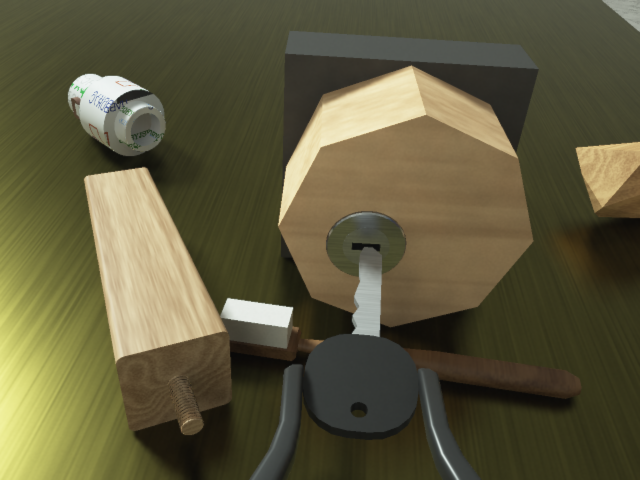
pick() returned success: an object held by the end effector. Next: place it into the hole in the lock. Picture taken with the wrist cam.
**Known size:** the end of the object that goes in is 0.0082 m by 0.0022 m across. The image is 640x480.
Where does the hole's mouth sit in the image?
(366, 246)
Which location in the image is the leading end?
(368, 250)
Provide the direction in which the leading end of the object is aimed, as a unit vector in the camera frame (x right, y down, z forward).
[0.10, -0.67, 0.73]
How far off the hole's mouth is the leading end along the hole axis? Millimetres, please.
4.2 mm
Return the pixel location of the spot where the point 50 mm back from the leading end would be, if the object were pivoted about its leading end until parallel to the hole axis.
(377, 381)
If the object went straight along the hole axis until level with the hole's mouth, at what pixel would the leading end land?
(367, 241)
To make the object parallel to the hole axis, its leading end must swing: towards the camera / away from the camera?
Away
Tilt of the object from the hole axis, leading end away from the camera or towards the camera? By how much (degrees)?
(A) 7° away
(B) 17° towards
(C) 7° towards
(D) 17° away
C
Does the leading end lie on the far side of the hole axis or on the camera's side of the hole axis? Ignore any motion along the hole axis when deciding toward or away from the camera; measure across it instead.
Camera's side
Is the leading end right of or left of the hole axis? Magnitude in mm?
Right, 0.6 mm
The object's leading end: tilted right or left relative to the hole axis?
Right
